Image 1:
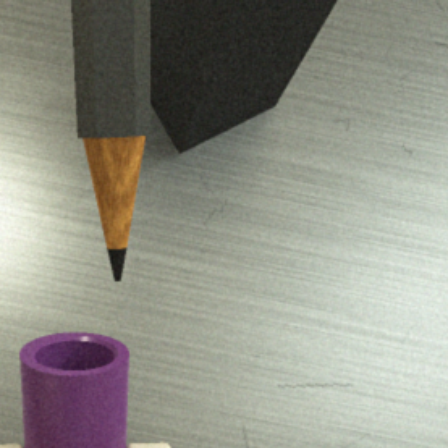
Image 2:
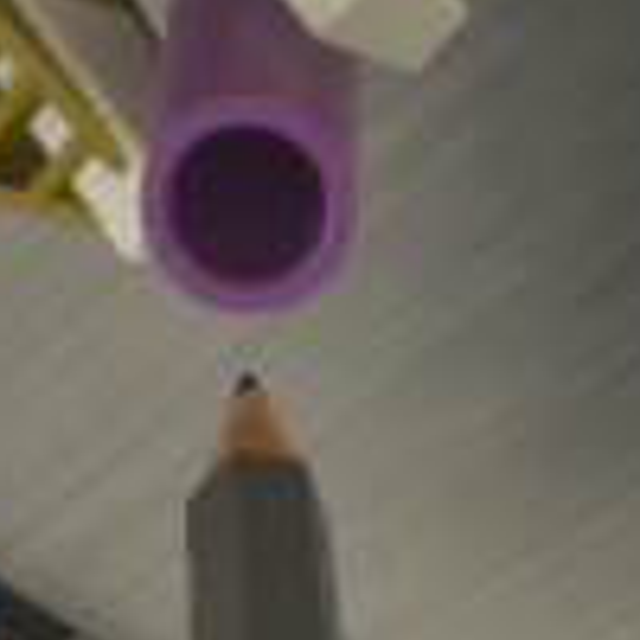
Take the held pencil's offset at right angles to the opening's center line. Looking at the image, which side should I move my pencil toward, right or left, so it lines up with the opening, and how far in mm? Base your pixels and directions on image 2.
Left, 0.9 mm
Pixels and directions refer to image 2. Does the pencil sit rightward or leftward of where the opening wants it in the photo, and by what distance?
Rightward, 0.9 mm
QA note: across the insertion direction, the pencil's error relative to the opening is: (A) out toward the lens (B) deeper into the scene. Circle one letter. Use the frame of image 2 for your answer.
B
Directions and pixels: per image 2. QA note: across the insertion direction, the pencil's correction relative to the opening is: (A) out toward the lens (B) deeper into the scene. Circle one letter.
A
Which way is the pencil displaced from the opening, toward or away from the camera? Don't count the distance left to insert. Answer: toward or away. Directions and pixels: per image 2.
away
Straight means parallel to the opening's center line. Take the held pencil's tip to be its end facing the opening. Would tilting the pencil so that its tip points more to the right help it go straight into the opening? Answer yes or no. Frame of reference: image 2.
yes
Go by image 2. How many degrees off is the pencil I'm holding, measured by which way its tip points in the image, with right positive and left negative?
-4.1°
